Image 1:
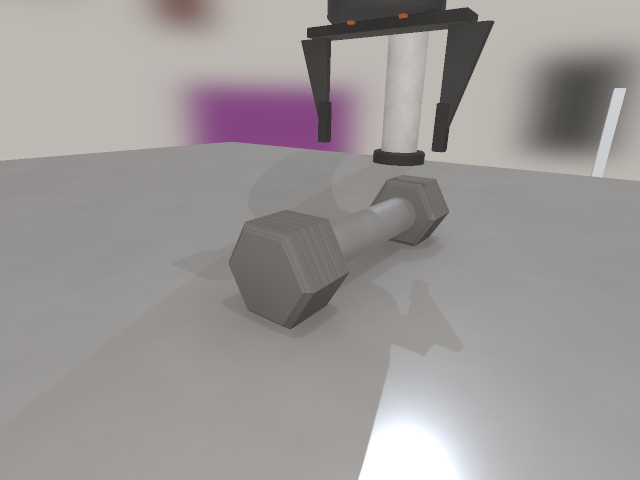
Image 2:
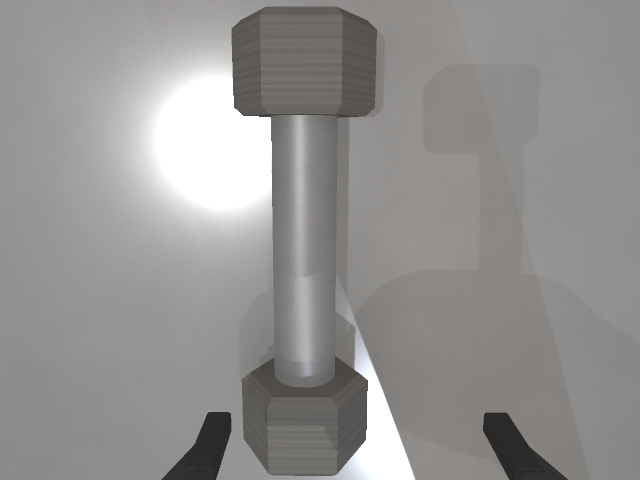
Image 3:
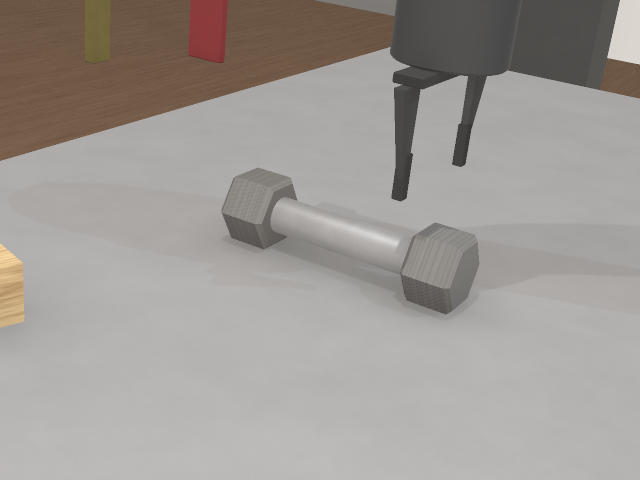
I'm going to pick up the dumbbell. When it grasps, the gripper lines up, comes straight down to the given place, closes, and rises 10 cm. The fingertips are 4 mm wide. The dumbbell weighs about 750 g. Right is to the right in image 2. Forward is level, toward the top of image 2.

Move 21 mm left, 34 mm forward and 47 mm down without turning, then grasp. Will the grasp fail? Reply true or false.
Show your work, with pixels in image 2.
Open fingertips: [195, 274] and [396, 274]
Their height above the table: 20 mm
Way in: clear.
The fingers overlap it by 14 mm from their tips.
Width at the pads: 23 mm
Once gripped, the pads press on it head-on.
Weight: about 750 g
Center of mass: [304, 251], 9 mm horizontally from the middle of where it's gripped
The pads can hold that.
Answer: false
